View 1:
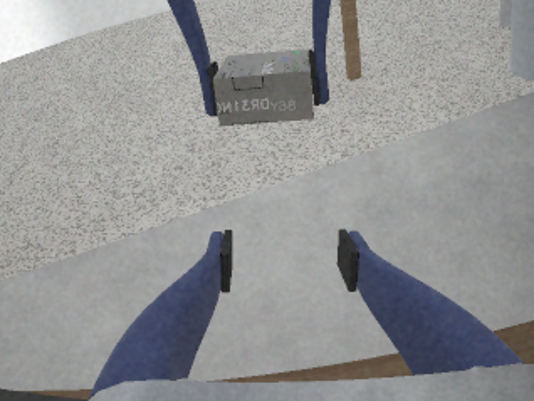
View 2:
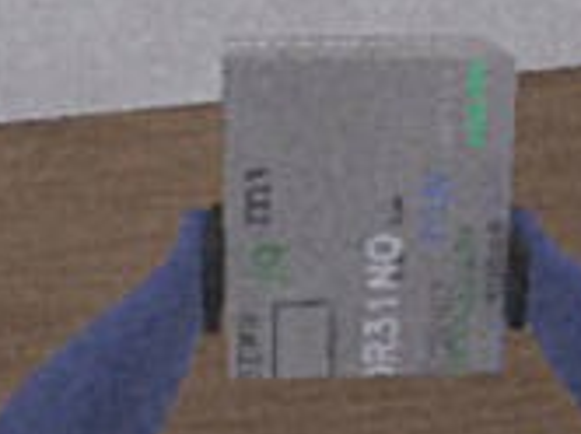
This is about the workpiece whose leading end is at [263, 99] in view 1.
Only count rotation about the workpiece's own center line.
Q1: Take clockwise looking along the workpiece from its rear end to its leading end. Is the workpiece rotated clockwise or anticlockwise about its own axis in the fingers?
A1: Anticlockwise
